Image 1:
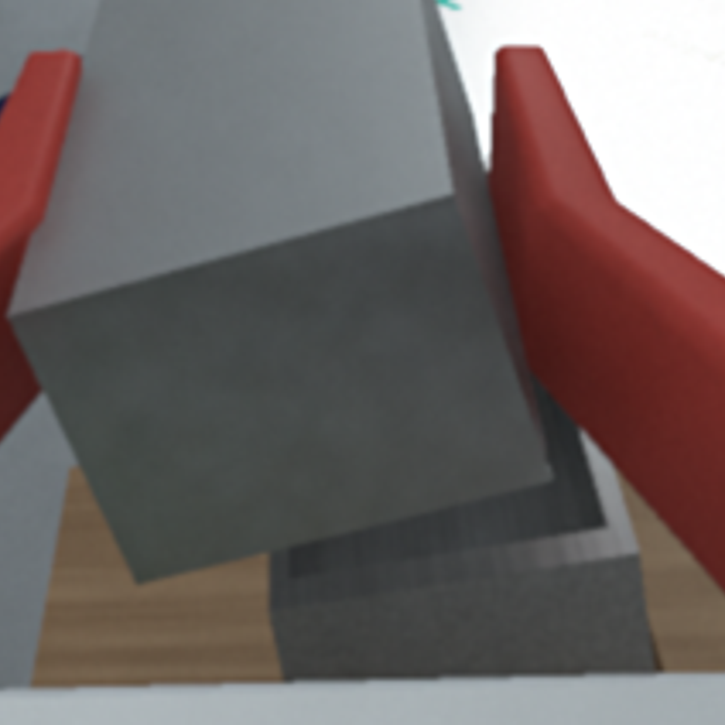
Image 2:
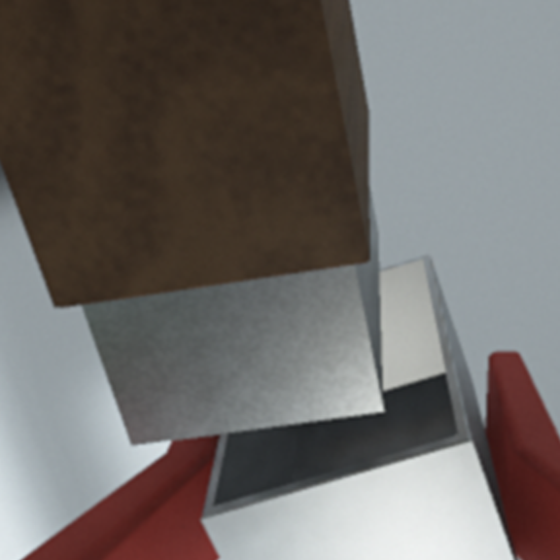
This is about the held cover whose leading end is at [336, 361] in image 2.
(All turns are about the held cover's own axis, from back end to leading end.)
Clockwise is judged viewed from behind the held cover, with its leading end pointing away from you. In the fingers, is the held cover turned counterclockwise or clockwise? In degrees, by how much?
Clockwise, 1°

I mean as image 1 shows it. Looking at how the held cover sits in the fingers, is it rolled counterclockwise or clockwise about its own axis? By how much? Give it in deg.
Clockwise, 1°

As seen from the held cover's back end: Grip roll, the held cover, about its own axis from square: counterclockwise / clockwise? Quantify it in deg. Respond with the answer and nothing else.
Clockwise, 1°
